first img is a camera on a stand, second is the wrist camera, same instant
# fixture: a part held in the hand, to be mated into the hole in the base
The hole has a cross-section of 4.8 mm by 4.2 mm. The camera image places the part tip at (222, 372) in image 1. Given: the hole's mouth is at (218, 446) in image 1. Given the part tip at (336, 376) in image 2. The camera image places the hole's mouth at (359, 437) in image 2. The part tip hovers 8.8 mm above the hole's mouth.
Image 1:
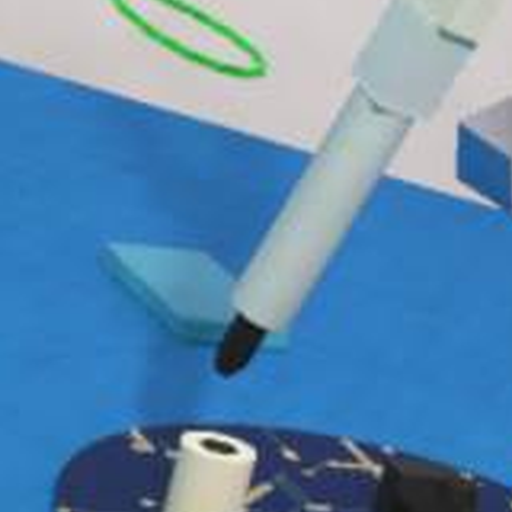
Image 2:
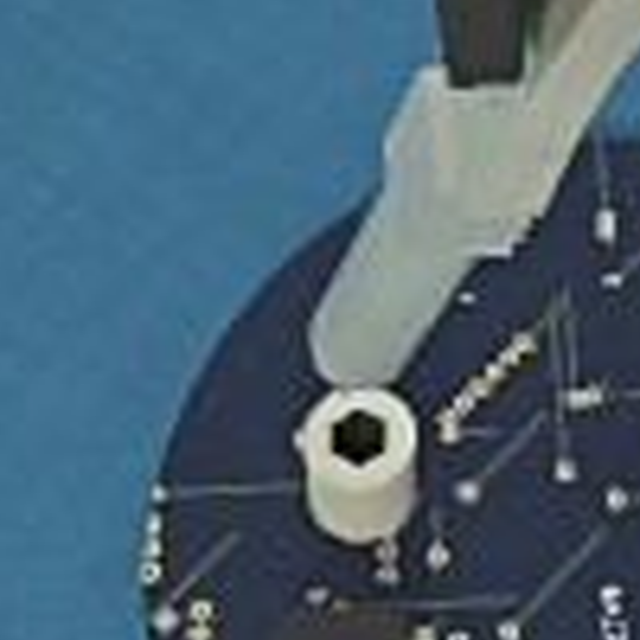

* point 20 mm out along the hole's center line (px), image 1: (258, 285)
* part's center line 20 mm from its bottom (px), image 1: (307, 231)
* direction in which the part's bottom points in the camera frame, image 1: [-0.47, 0.82, 0.34]
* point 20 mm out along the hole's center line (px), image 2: (351, 312)
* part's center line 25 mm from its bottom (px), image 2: (404, 266)
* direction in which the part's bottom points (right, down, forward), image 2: [-0.29, 0.46, 0.84]
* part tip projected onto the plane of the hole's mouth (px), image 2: (340, 429)
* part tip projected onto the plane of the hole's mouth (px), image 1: (204, 443)

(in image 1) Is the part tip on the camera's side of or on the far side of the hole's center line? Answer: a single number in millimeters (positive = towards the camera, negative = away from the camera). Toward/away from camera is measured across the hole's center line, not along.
-0.1

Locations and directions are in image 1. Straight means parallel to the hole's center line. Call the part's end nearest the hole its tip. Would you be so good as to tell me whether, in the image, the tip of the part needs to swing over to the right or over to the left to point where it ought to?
It needs to swing 16° over to the right.

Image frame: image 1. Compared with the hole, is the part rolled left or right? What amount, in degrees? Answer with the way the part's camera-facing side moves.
Can't tell exactly from this view: somewhere between 1° left and 29° right. I'd look again from closer, or from another side.

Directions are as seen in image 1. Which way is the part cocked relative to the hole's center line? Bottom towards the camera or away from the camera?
away

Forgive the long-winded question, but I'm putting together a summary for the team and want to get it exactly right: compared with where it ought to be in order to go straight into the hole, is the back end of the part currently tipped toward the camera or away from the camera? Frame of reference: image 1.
Toward

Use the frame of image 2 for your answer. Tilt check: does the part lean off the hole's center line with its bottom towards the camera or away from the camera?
away
